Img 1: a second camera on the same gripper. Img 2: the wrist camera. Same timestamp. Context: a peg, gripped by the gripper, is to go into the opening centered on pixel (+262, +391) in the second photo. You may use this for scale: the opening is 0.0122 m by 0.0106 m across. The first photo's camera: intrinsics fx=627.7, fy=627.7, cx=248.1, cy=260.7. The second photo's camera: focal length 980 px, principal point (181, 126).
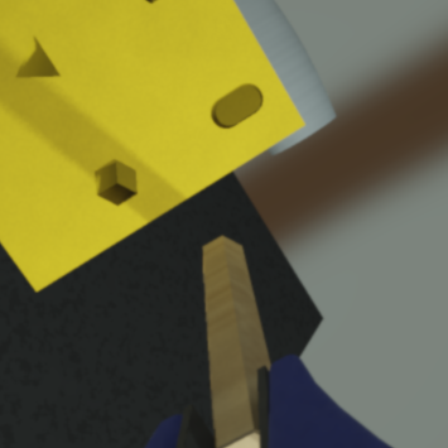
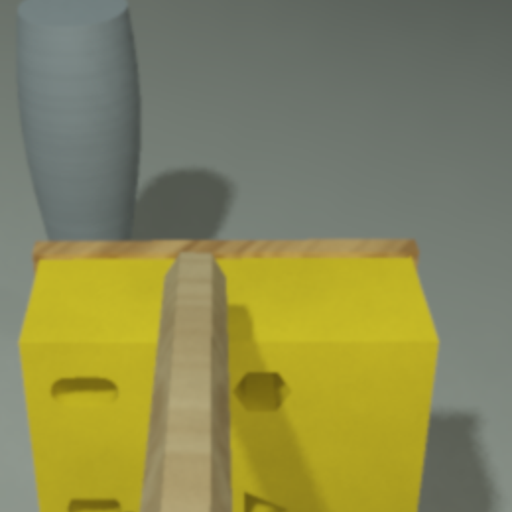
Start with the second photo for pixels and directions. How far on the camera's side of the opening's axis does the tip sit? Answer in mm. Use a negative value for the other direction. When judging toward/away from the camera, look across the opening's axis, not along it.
30.9
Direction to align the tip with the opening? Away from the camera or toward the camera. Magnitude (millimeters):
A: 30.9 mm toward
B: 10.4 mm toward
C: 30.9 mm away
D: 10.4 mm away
C
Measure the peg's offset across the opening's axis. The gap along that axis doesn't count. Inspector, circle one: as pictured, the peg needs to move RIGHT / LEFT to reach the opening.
Right
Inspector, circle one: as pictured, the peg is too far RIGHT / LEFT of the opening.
Left
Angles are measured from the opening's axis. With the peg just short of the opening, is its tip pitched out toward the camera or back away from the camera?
Back away from the camera
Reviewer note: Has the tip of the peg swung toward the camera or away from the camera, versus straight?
The tip has swung 9° away from the camera.
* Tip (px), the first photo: (222, 256)
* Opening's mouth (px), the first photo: (116, 182)
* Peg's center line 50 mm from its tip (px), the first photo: (236, 350)
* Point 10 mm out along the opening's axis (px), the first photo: (107, 187)
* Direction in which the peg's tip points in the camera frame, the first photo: [-0.09, -0.36, 0.93]
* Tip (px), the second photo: (195, 276)
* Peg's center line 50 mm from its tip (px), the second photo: (189, 440)
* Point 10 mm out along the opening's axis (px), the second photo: (264, 427)
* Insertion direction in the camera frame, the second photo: [0.02, -0.46, 0.89]
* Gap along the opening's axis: 1.8 mm
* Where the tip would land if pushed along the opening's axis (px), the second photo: (195, 270)
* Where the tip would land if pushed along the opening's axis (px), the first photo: (222, 254)
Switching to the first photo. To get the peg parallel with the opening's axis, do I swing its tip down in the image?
Yes
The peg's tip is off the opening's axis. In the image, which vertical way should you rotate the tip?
Down
